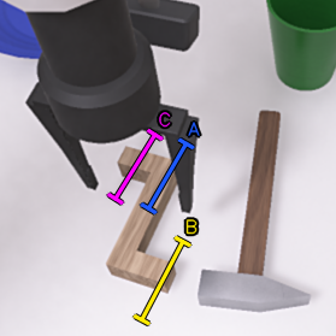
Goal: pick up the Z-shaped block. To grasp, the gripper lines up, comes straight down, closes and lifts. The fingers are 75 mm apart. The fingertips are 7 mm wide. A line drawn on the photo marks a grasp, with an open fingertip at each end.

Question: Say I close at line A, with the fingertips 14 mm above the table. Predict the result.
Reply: A finger hits the Z-shaped block on the way in.
